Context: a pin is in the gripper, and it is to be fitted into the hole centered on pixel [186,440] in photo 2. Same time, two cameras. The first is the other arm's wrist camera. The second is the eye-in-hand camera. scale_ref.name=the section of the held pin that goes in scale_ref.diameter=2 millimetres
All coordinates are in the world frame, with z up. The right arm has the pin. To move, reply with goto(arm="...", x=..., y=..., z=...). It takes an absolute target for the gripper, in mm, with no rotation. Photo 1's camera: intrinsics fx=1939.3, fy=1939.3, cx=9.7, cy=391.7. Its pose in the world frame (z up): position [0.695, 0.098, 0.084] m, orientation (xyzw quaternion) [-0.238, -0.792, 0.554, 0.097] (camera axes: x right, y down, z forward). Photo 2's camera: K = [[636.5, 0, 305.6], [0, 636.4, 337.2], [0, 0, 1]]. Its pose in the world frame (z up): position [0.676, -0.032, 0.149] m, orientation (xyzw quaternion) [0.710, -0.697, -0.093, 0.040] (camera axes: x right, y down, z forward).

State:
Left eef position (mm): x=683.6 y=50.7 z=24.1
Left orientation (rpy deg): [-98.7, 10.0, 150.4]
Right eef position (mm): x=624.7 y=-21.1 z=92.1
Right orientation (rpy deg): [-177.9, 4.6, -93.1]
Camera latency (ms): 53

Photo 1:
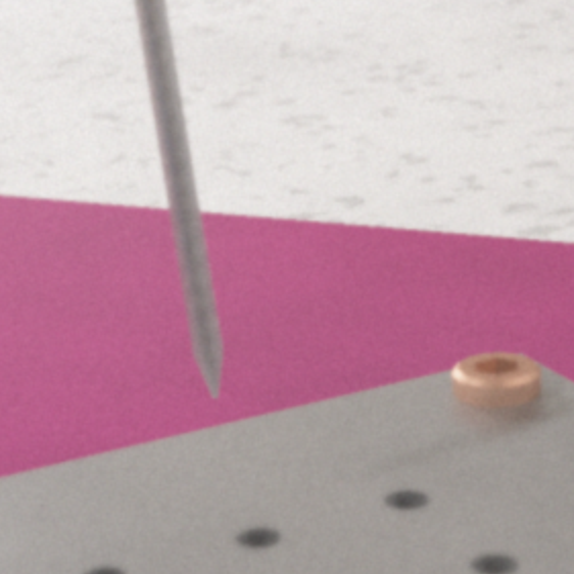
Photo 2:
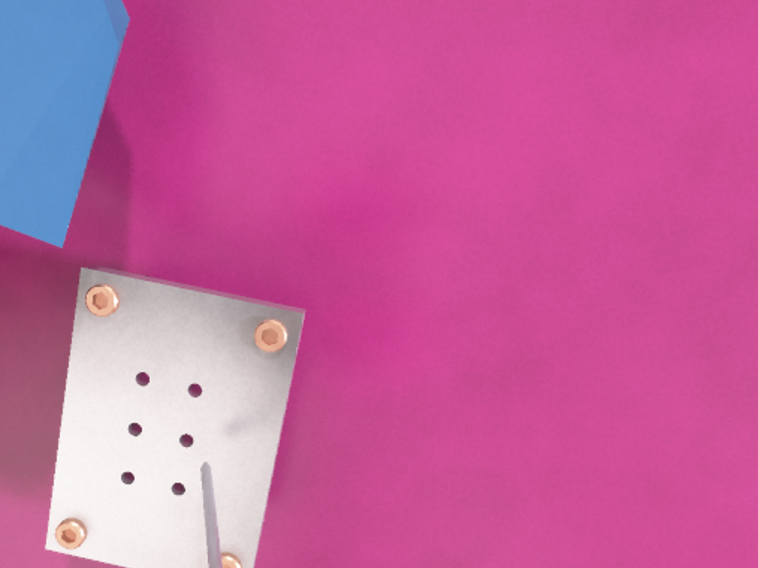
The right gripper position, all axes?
x=624.7 y=-21.1 z=92.1
